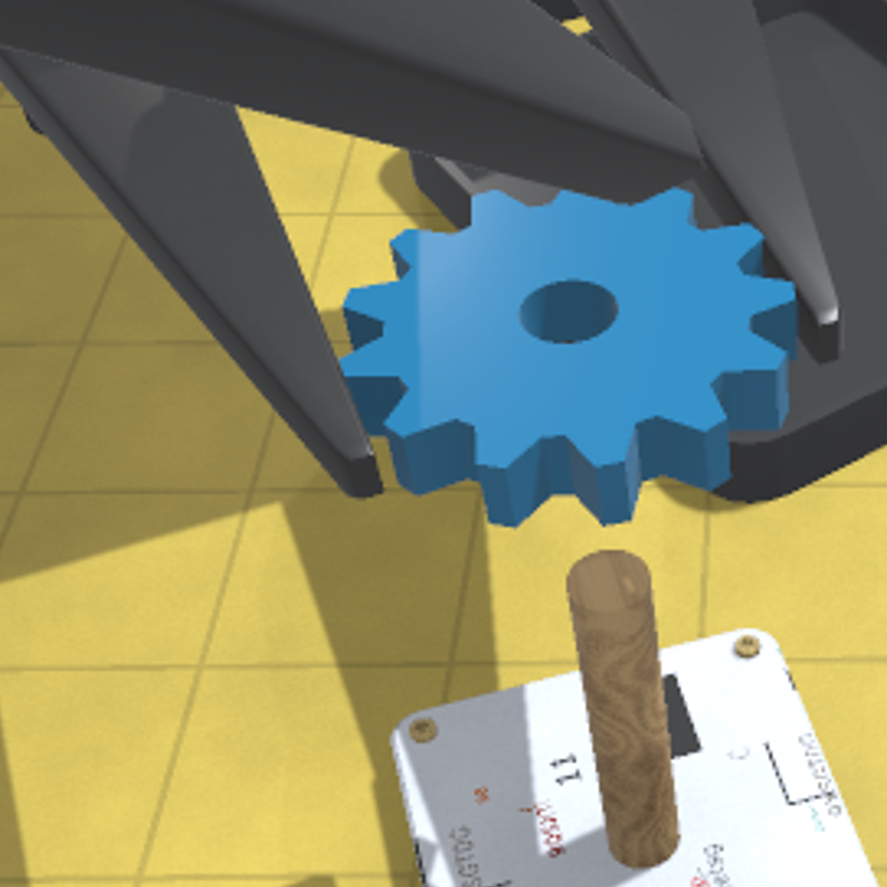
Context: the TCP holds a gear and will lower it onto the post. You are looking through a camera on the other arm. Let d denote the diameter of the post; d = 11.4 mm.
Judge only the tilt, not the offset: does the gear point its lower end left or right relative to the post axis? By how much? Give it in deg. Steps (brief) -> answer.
Lower end at (577, 371)
10 mm back along its center line: (568, 306)
If it were straight, that would be at (568, 306)
The difference has a component of 0.0 px left
At about 8.61 px/mm, that's 0.0 / 8.61 = 0.0 mm
Its top leans asin(0.0 / 10) = 0° that way
Answer: 0°

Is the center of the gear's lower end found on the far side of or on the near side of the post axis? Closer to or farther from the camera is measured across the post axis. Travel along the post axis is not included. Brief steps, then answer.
Lower end at (577, 371), post at (608, 579)
Gap along the axis ≈ 36.4 mm
Pushed straight on, it lands at (605, 574)
Its miss has a component of 5.8 px to the far side
Scale that way ≈ 5.41 px/mm
Offset = 5.8 / 5.41 = 1.1 mm
Answer: Far side
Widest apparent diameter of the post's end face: 85 px
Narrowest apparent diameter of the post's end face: 61 px
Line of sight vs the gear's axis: 49°
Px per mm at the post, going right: 7.5
